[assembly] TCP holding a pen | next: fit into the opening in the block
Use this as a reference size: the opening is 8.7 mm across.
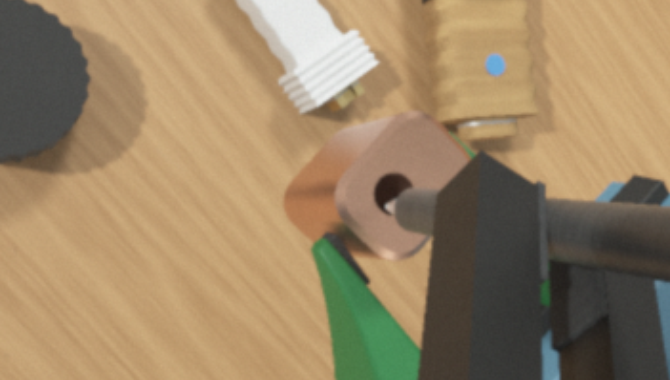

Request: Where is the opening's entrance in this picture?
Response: (394, 194)
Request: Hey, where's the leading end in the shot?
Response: (387, 206)
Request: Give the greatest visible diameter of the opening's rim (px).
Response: 44 px
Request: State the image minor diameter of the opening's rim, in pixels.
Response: 41 px
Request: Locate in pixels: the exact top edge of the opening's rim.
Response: (393, 172)
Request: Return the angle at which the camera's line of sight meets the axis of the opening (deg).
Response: 21°
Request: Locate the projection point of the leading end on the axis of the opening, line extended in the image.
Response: (401, 193)
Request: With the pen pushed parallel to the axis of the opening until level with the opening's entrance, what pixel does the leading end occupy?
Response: (380, 206)
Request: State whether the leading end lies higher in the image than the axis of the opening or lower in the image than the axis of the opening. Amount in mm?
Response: Lower, 2 mm
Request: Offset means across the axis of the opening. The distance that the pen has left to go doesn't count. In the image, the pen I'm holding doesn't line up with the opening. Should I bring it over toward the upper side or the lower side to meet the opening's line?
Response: upper
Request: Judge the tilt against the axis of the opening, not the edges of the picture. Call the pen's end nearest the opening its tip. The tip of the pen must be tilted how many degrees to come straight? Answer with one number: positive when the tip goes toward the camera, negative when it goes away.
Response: +2°
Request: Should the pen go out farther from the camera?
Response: Yes
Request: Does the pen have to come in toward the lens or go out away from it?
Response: out
